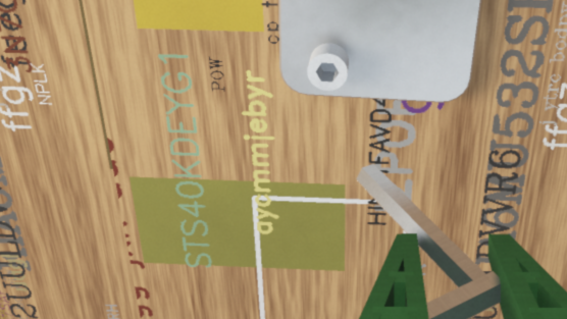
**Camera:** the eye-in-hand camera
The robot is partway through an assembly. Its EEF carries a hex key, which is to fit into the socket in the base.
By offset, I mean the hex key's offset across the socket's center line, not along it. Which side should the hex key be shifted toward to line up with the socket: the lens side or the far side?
the lens side

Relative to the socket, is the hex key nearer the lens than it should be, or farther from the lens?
Farther

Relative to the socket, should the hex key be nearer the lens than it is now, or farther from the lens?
Nearer

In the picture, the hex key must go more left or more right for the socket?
More left

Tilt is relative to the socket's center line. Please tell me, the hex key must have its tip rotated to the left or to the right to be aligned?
To the right.
